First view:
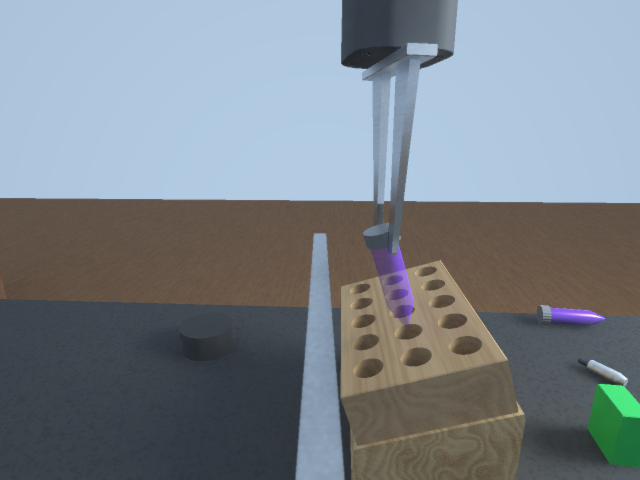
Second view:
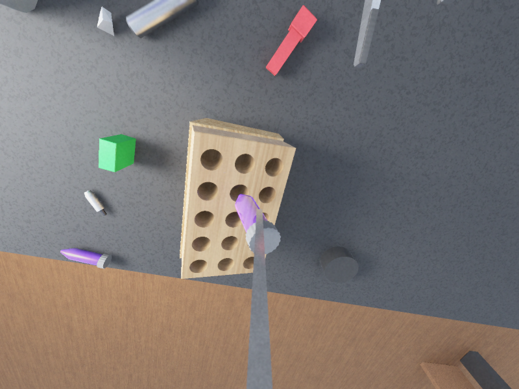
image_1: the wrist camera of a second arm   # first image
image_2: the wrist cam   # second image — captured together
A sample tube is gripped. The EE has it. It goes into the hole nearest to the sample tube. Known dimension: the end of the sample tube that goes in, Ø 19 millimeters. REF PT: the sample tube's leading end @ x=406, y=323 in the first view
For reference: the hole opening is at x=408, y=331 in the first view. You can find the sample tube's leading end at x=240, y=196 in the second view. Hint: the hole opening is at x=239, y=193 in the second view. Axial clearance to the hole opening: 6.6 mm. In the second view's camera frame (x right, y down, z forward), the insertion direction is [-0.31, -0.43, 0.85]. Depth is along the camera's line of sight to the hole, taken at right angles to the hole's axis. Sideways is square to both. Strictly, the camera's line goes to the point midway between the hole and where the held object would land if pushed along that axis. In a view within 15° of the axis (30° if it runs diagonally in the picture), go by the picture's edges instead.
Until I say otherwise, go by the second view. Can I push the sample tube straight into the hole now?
Yes. It's lined up and straight, so guide it straight in.
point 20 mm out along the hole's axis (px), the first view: x=401, y=307
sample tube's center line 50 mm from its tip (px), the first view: x=388, y=260
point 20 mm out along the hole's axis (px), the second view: x=244, y=202
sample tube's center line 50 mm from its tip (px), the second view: x=255, y=223
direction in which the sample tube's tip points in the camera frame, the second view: [-0.31, -0.43, 0.85]
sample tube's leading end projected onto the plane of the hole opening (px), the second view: x=239, y=193
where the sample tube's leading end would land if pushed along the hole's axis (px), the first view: x=408, y=331
